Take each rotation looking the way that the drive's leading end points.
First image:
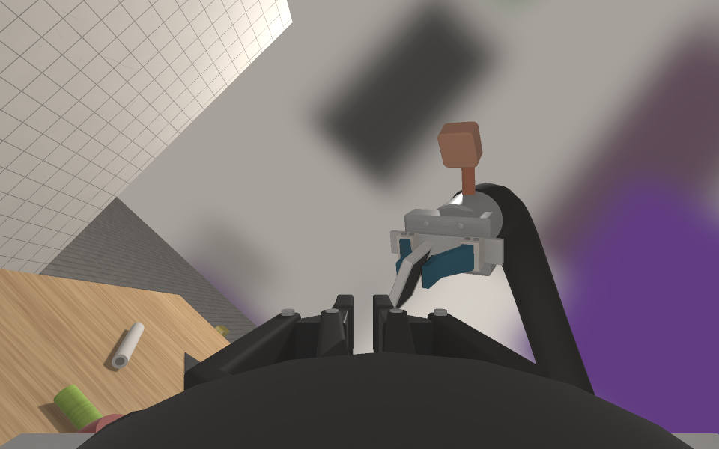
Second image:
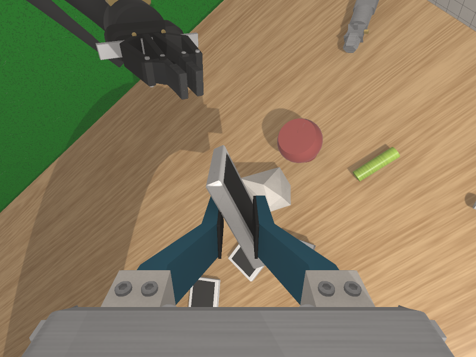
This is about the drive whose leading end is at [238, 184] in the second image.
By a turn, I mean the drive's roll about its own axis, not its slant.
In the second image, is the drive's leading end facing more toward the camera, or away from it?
Away

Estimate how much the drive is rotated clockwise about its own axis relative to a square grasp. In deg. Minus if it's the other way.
-25
